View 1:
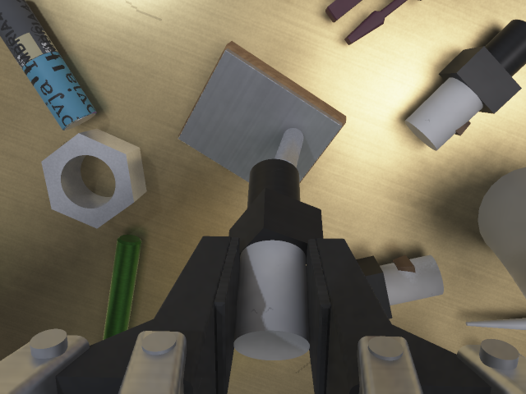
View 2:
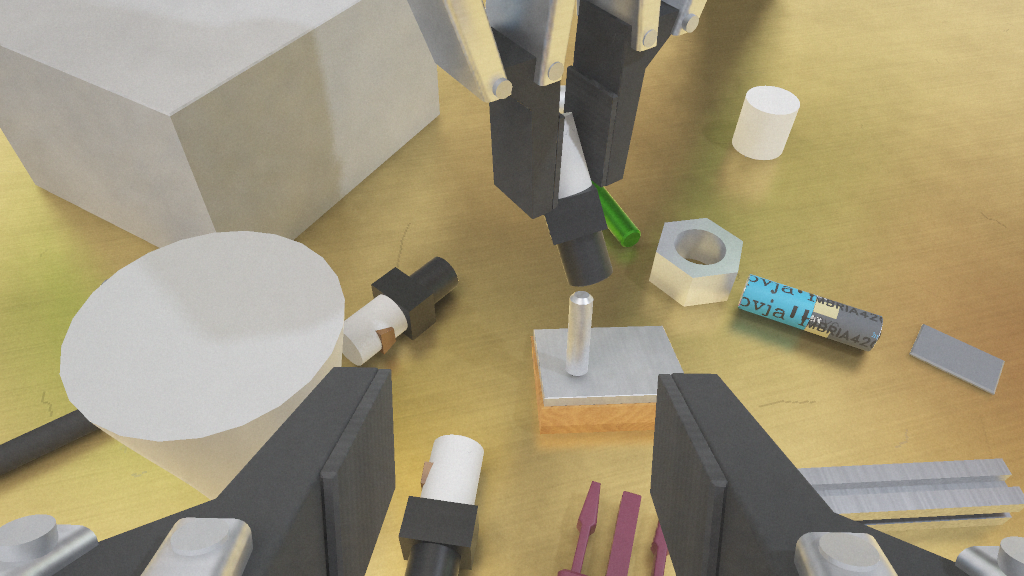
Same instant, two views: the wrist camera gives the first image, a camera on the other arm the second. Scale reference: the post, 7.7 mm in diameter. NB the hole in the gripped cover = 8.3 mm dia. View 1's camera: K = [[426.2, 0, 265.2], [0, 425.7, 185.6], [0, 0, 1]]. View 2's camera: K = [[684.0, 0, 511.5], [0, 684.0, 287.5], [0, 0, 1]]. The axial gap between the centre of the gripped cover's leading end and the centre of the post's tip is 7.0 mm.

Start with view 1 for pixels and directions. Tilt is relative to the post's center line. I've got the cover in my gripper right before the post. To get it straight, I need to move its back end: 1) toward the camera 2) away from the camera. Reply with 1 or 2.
1
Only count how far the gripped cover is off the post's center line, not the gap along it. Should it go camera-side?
No.
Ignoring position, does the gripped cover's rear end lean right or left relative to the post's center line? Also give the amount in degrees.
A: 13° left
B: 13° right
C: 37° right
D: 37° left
B
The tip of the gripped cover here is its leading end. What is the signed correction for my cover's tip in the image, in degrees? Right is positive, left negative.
13°
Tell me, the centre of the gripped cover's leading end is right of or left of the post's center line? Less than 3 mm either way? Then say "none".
none
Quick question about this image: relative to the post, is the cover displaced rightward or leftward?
It's displaced leftward.
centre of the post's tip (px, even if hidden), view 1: [282, 172]
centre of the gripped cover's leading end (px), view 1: [274, 176]
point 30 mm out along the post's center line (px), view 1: [265, 224]
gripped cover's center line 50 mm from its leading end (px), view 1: [271, 343]
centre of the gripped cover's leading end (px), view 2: [590, 277]
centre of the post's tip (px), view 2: [581, 294]
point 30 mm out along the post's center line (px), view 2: [587, 209]
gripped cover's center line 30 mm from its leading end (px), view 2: [564, 187]
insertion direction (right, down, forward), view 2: [-0.01, 0.86, 0.51]
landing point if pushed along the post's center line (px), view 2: [589, 296]
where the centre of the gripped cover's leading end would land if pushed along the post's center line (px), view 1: [277, 166]
